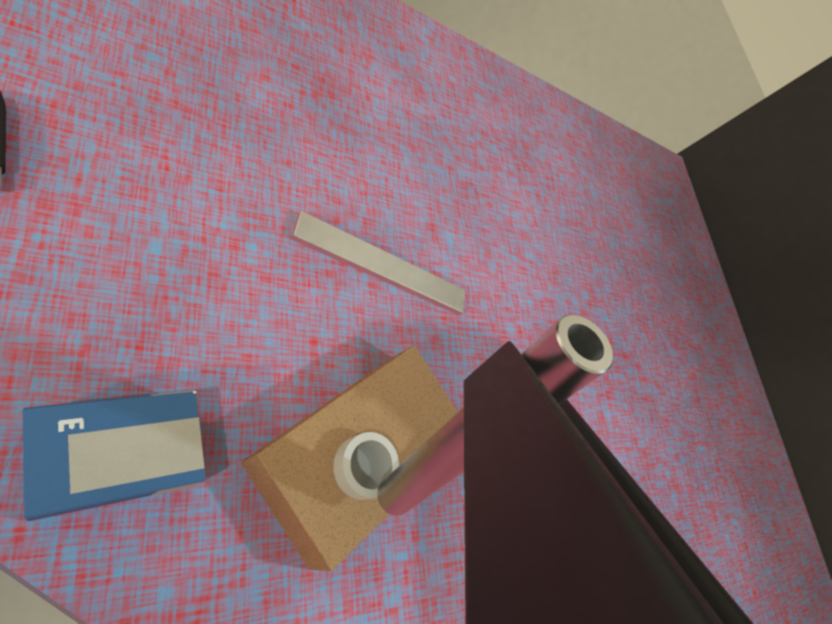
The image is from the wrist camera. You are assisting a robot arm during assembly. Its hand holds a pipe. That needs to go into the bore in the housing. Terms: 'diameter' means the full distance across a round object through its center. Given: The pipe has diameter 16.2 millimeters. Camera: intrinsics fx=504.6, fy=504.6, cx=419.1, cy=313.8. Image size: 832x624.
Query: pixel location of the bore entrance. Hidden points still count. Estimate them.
(371, 464)

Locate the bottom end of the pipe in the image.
(395, 495)

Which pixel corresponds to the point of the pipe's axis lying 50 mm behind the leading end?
(447, 453)

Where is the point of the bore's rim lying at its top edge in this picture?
(367, 440)

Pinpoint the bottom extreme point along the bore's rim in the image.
(376, 489)

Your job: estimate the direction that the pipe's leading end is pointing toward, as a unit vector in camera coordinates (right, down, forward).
[-0.39, 0.55, 0.73]

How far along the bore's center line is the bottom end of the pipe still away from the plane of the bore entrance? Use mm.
8.5 mm

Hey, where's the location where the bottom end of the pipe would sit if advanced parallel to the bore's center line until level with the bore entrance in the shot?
(385, 497)

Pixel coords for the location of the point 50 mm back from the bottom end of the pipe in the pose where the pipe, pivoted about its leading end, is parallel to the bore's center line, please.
(471, 483)

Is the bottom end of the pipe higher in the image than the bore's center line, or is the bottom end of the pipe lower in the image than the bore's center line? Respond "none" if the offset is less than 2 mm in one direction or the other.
lower

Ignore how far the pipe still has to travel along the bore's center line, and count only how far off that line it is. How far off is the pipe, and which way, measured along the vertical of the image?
14.4 mm toward the bottom

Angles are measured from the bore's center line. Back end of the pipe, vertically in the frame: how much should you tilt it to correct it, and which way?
13°, down

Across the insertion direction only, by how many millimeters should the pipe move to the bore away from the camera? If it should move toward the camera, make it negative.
-3.8 mm

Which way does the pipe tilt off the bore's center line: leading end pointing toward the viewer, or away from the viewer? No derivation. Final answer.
away

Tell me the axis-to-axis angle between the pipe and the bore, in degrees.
15 degrees
